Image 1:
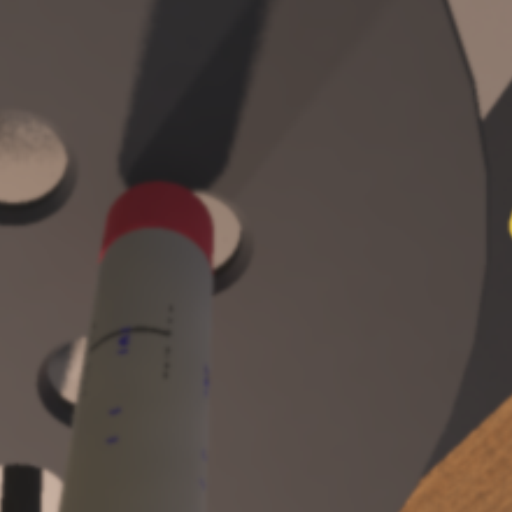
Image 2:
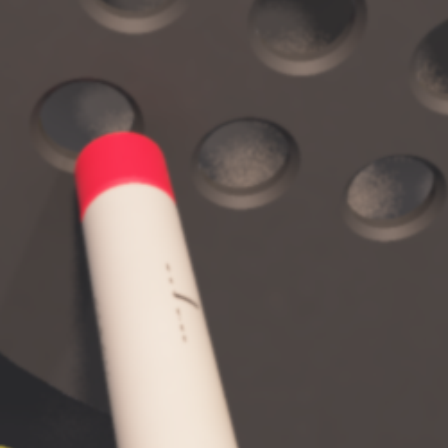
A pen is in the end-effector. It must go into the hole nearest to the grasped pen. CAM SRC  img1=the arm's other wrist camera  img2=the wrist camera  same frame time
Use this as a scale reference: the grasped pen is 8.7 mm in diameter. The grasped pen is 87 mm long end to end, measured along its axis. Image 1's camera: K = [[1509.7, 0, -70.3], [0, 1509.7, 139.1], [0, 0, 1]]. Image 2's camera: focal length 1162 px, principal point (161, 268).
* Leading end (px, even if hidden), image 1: (159, 223)
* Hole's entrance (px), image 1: (187, 245)
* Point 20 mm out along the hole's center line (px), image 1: (203, 394)
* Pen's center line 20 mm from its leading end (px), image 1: (146, 359)
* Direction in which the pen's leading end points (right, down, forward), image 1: [0.18, -0.42, 0.89]
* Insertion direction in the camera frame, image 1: [0.09, -0.47, 0.88]
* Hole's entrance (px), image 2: (86, 127)
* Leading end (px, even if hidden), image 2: (118, 163)
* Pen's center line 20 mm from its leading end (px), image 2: (147, 307)
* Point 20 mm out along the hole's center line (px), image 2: (88, 261)
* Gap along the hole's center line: 2.0 mm
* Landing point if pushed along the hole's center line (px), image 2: (117, 151)
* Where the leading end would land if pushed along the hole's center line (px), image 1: (158, 211)
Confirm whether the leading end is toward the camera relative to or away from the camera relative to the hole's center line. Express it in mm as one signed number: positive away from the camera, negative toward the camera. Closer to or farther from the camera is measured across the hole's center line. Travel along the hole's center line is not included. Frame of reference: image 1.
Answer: -3.6
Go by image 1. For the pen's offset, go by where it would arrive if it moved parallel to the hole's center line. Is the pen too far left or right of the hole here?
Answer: left
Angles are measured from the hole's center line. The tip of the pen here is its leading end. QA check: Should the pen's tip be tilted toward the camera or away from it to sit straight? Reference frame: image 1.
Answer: The tip should be tilted 3° toward the camera.
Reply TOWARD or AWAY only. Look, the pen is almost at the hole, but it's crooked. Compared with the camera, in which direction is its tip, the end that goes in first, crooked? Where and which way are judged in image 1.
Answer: AWAY
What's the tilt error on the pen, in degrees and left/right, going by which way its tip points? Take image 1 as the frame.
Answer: 5° right
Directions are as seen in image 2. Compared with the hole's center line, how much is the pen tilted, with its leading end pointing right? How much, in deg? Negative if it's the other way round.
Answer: -5
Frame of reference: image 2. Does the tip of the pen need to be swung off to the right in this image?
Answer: Yes.
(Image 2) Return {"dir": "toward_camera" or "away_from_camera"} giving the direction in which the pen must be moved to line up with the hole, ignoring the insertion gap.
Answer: {"dir": "toward_camera"}
